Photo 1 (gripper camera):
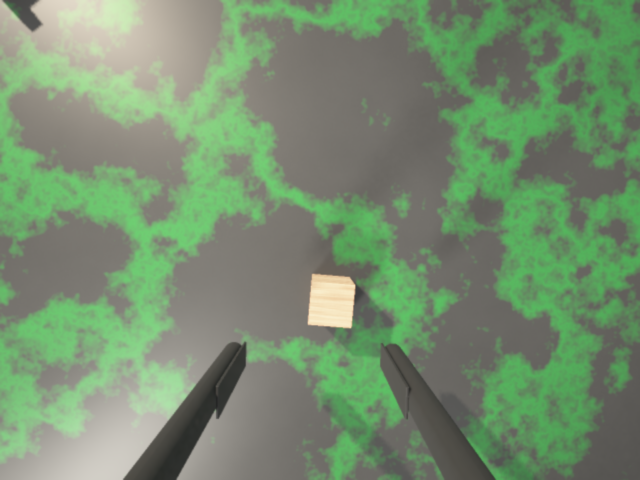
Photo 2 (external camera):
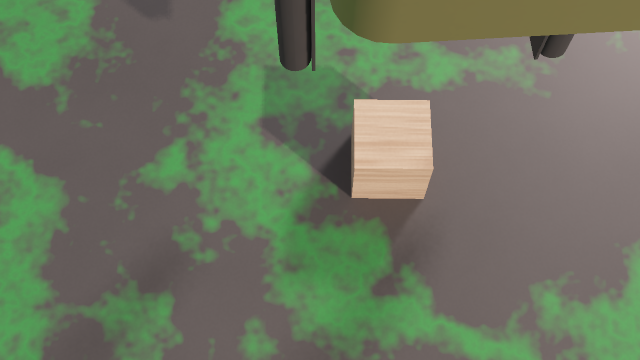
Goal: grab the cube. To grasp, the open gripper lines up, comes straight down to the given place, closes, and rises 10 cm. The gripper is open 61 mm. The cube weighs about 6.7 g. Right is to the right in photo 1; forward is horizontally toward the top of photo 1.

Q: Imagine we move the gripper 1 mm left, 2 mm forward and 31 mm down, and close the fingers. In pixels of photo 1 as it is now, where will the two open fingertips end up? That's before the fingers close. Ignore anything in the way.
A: (260, 323) and (365, 324)

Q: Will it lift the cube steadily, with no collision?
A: No

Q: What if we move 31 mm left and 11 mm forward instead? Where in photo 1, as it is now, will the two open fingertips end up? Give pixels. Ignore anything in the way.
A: (176, 329) and (312, 331)

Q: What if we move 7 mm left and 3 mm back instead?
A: (230, 359) and (364, 360)

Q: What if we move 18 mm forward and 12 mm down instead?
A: (252, 306) and (374, 307)

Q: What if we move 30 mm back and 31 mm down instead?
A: (261, 378) and (366, 379)
